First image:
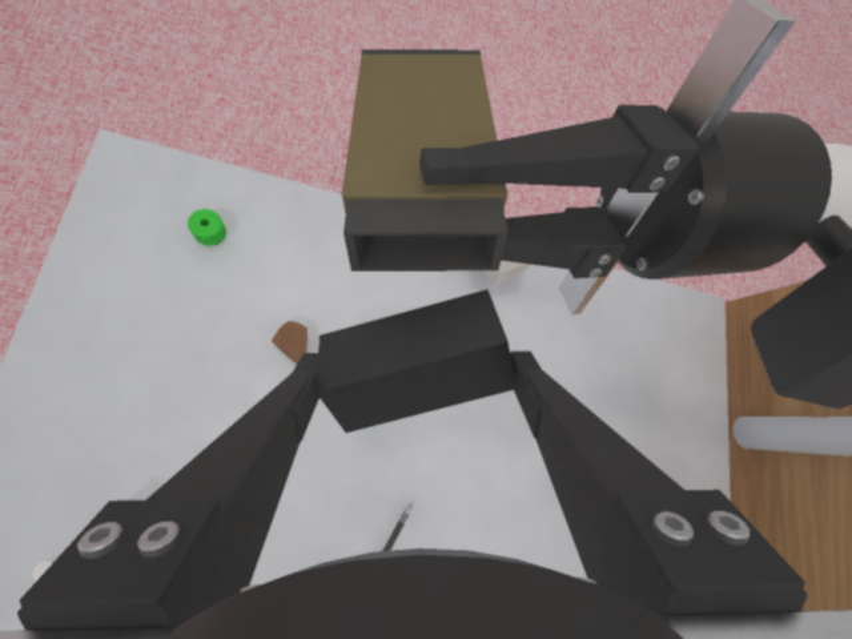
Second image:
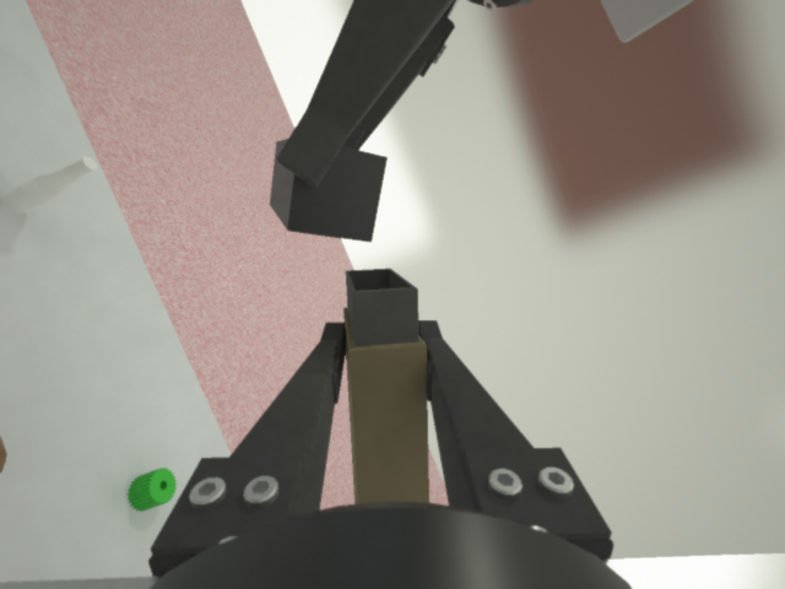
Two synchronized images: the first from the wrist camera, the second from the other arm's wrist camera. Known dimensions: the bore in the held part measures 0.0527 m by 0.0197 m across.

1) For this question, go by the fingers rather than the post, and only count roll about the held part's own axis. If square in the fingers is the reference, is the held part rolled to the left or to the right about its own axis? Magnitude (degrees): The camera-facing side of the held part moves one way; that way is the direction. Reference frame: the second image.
14 deg right
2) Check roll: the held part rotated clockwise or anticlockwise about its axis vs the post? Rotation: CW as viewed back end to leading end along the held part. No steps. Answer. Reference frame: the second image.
Anticlockwise
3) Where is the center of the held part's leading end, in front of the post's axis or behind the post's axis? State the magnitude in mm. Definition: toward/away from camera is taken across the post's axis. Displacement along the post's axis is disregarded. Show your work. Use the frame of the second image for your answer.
The second image: leading end at [312, 221], post at [375, 278]
The first image: leading end at [411, 335], post at [425, 253]
Let g be the gap along the axis, d the offset away from the second image's camera, and s the offset to the right in the second image
s ≈ -20.0 mm
In the second image it looks 19.9 mm out along the axis: 0.99 g + 0.14 d + 0.01 s = 19.9
In the first image it looks -5.5 mm across the axis (right is positive): -1.0 d + 0.06 s = -5.5
Solving: g = 19.7 mm, d = 4.3 mm
So: 4.3 mm behind
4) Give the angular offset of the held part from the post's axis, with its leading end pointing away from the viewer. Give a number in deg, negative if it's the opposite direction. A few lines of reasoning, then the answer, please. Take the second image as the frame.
If it were straight, the held part would be seen about 90° from end-on
It's seen about 83° from end-on
Its back end leans 90 - 83 = 7° toward the viewer, so its leading end points away from the viewer
So: +7
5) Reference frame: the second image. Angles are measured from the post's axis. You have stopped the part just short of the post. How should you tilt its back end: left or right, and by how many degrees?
Left, 13°
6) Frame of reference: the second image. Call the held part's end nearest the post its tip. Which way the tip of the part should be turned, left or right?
It should be turned to the right.
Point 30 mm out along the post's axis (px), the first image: [427, 329]
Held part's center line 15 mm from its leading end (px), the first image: [417, 369]
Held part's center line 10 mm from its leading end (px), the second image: [316, 191]
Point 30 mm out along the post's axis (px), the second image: [371, 187]
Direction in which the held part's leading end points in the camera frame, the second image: [-0.20, 0.94, 0.26]
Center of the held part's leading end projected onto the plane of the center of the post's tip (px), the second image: [316, 279]
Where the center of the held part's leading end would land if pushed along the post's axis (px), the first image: [411, 290]
